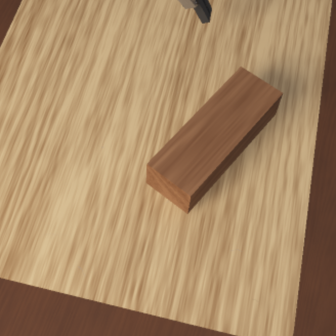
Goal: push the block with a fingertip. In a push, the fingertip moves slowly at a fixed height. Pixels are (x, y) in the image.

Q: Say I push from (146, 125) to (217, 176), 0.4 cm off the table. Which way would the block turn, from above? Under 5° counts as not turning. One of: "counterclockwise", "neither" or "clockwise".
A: counterclockwise
